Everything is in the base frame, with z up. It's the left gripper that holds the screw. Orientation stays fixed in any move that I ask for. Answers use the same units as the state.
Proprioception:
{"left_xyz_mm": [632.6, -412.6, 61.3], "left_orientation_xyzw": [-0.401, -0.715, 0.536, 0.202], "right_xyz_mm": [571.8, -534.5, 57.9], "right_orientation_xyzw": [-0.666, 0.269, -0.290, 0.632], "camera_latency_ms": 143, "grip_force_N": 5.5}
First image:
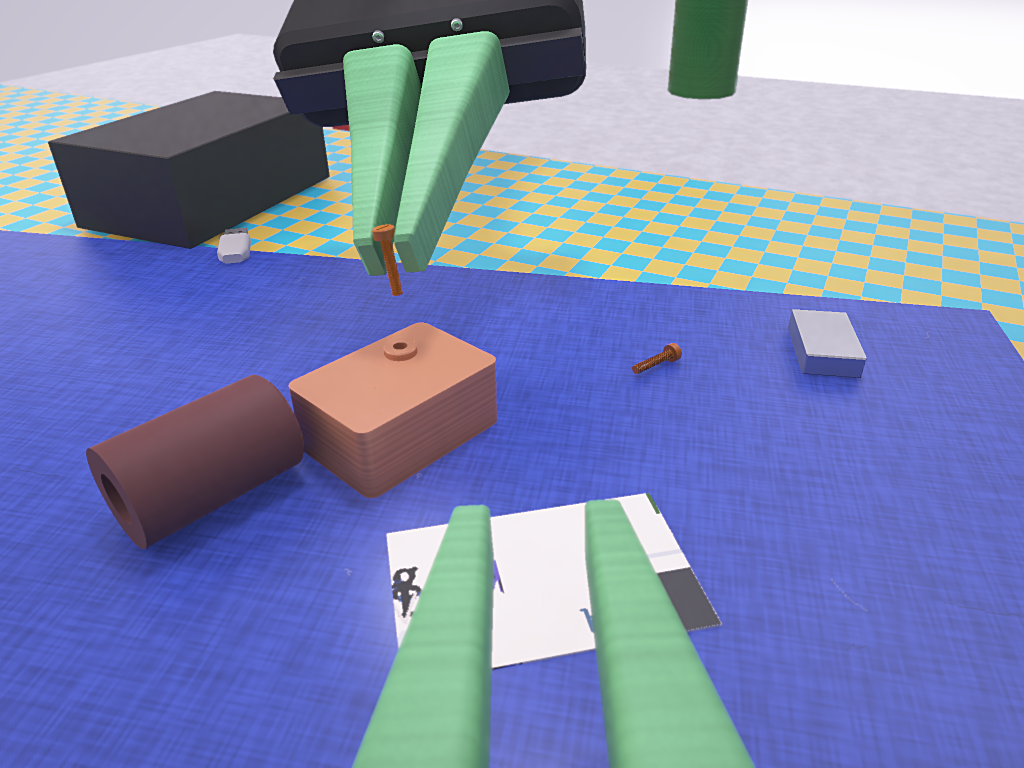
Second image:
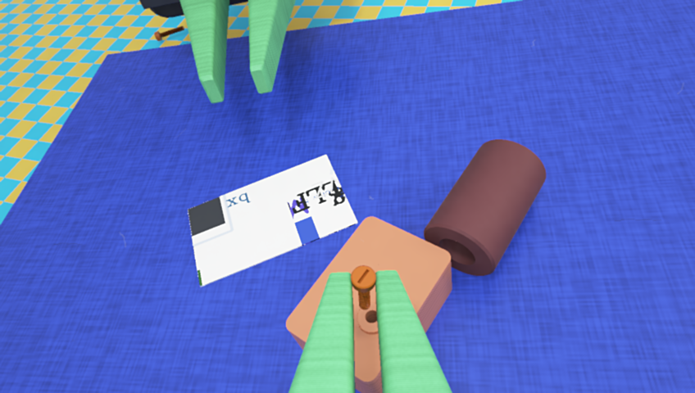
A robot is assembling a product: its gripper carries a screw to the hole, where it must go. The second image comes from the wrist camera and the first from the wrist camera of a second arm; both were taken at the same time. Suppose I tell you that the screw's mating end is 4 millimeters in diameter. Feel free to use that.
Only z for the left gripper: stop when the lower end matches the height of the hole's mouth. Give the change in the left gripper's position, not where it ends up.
[0.0, 0.0, -18.8]
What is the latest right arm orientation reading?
[-0.666, 0.269, -0.290, 0.632]
